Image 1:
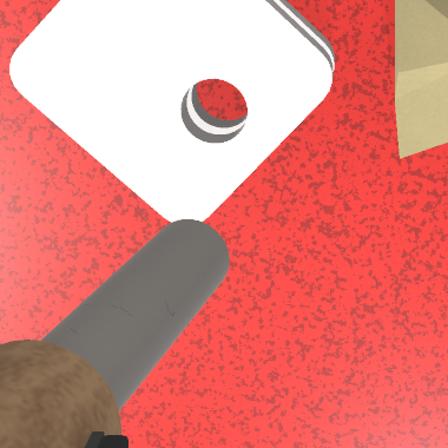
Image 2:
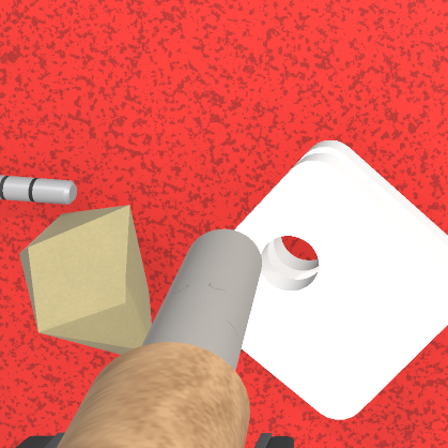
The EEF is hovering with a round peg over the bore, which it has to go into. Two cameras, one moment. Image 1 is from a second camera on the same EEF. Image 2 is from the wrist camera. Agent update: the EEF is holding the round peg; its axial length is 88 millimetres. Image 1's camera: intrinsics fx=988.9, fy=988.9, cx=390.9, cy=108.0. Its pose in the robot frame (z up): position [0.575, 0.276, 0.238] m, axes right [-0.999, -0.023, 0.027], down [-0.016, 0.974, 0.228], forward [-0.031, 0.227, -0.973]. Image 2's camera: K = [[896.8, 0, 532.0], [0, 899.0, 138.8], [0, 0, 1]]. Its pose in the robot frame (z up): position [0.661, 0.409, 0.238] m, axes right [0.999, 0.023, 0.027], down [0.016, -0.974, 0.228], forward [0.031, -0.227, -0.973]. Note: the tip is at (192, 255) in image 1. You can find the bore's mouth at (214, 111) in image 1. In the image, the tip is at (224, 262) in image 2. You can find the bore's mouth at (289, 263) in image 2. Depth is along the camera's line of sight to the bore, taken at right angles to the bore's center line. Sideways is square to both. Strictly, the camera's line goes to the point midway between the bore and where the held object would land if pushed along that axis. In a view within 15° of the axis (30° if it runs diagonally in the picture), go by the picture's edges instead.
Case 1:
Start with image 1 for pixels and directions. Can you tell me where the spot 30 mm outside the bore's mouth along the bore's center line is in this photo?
(190, 147)
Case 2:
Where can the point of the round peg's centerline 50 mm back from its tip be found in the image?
(66, 390)
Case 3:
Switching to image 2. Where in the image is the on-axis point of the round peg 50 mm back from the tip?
(178, 387)
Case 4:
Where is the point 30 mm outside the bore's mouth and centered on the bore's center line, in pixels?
(256, 313)
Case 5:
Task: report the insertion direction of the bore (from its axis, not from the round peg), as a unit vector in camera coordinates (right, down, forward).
[-0.03, -0.23, 0.97]
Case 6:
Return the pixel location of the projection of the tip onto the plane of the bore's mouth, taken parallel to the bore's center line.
(278, 199)
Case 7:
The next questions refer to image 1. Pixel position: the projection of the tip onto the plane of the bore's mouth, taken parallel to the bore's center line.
(224, 184)
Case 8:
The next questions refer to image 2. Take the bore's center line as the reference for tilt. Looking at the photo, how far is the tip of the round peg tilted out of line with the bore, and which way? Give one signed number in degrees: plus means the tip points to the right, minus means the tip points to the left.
-9.6°
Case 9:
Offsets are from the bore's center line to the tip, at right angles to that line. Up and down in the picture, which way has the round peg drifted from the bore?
Up
